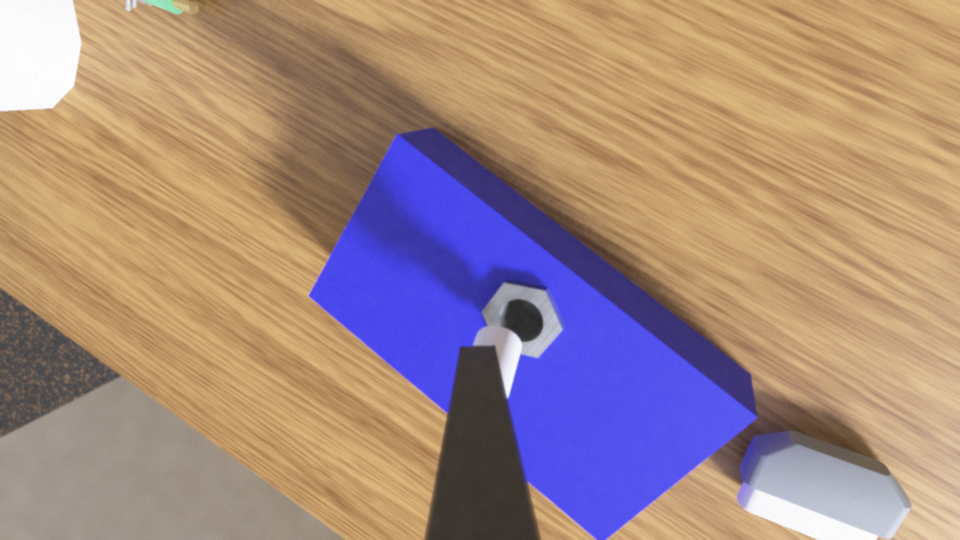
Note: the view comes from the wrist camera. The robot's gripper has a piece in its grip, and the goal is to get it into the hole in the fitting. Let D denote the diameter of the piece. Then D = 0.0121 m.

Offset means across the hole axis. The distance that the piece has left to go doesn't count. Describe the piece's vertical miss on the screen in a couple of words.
Too far down
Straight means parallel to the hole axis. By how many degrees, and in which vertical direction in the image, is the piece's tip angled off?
21.2° up
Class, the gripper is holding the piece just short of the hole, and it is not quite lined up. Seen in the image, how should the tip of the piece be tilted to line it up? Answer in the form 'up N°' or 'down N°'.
down 21.2°
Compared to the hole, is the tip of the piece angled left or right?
Left.
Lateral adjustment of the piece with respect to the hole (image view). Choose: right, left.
Right
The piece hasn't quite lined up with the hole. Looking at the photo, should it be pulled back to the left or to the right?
It should be pulled back to the right.
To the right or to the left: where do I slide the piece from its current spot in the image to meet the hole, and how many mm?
To the right, 4 mm
